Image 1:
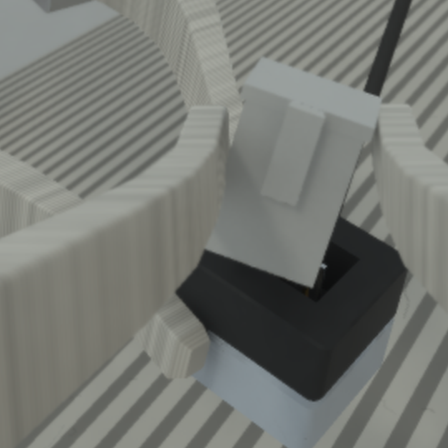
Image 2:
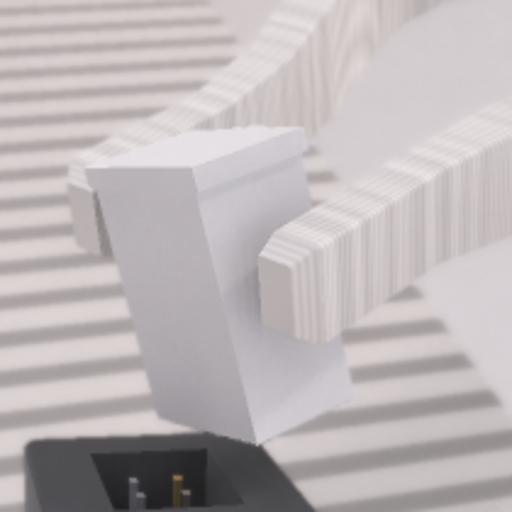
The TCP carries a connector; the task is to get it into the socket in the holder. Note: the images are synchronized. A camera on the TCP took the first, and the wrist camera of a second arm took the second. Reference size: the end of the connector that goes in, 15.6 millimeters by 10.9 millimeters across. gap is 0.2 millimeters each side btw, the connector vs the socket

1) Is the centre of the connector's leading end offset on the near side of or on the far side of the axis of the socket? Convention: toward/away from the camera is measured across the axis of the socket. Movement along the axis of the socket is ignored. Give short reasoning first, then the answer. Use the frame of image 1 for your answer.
Image 1: tip at [263, 248], socket at [293, 251]
Image 2: tip at [253, 410], socket at [163, 478]
Let g be the gap along the axis, d the offset away from image 1's camera, and s the offset to the right in image 1
s ≈ -4.2 mm
In image 1 it looks -0.4 mm out along the axis: 0.72 g + 0.69 d + 0.01 s = -0.4
In image 2 it looks 6.2 mm out along the axis: 0.95 g - 0.2 d + 0.25 s = 6.2
Solving: g = 6.2 mm, d = -7.0 mm
=> near side
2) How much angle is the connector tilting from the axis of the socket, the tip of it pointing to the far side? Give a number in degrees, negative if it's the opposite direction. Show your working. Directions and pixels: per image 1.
If it were straight, the connector would be seen about 46° from end-on
It's seen about 60° from end-on
Its back end leans 60 - 46 = 14° to the far side, so its tip points to the near side
=> -14
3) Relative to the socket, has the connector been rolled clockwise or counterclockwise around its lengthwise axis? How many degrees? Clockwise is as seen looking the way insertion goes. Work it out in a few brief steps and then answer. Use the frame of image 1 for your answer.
Across its tip, its midline runs from [209, 229] to [317, 268]
Matched to the socket, that would run from [219, 220] to [310, 278]
So it's rolled about 23° counterclockwise
=> 23° counterclockwise
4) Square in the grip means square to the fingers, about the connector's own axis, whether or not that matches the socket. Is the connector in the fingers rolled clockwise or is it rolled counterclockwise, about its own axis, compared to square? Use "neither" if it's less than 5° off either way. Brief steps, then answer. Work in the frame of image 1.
Across its tip, its midline runs from [209, 229] to [317, 268]
Square in the fingers, that would run from [208, 233] to [318, 263]
So it's rolled about 9° clockwise
=> clockwise
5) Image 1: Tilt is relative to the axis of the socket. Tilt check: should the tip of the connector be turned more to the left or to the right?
right
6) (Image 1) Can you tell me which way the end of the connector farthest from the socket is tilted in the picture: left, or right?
Right
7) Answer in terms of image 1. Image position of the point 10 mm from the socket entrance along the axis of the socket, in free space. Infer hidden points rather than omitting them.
[303, 199]
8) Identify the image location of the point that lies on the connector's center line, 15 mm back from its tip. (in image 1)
[295, 152]
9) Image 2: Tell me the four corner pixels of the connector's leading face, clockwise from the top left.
[158, 420], [250, 378], [355, 400], [258, 448]
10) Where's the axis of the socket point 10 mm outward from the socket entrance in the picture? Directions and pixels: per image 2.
[165, 370]
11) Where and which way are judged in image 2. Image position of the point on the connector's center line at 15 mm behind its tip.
[214, 251]
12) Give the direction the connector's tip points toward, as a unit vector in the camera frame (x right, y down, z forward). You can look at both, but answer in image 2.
[0.24, 0.91, 0.33]
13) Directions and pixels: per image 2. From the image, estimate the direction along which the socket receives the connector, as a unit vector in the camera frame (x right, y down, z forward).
[-0.02, 0.96, 0.29]
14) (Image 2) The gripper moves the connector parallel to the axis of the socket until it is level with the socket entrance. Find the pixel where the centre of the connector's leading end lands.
[251, 475]
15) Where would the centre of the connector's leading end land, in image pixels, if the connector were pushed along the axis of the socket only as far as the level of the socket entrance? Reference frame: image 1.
[258, 280]
